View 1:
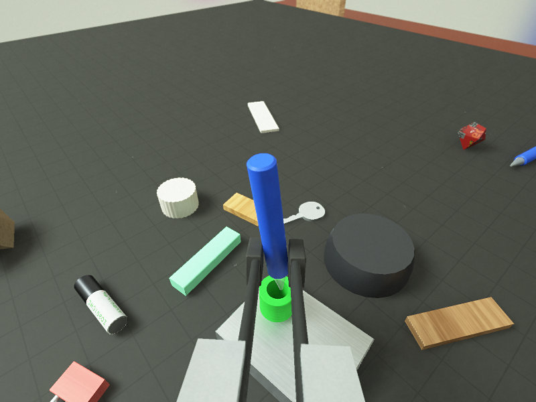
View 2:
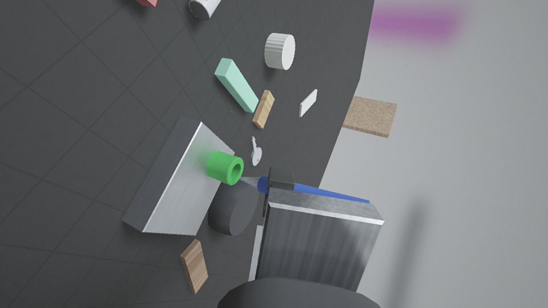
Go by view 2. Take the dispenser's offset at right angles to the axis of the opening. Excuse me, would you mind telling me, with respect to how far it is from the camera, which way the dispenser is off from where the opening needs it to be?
Too near the camera
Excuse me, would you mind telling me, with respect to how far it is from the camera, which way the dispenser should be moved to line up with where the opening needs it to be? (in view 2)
Farther from the camera
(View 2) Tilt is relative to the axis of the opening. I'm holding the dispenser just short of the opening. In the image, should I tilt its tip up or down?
Up
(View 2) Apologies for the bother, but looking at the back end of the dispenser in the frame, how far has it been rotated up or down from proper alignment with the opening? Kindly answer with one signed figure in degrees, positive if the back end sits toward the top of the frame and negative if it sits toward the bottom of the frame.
+6°
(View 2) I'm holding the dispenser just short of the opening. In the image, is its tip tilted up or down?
Down
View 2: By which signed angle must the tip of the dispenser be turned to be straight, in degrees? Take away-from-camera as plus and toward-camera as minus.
-3°
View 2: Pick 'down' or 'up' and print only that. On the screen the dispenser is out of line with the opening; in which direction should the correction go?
up
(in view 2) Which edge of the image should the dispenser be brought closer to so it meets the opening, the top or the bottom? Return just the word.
top
